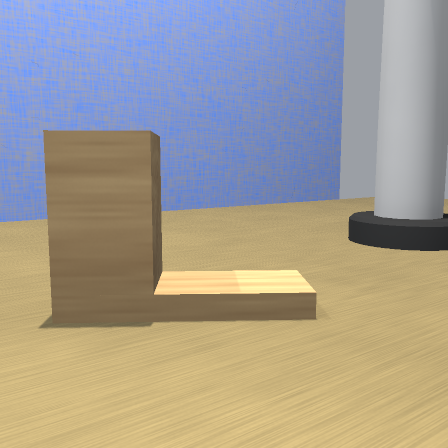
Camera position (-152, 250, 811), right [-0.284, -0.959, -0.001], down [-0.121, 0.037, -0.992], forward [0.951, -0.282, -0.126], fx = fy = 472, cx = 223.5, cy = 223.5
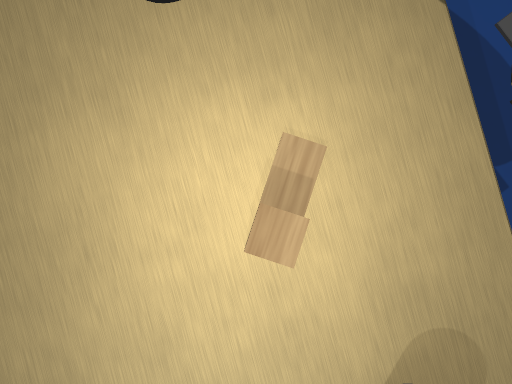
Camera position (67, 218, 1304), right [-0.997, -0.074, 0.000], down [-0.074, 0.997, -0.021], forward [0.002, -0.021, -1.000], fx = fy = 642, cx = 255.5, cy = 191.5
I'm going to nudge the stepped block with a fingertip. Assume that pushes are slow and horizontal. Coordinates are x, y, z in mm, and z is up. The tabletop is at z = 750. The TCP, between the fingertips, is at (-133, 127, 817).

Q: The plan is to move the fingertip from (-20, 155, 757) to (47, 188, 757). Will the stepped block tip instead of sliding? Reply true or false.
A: false
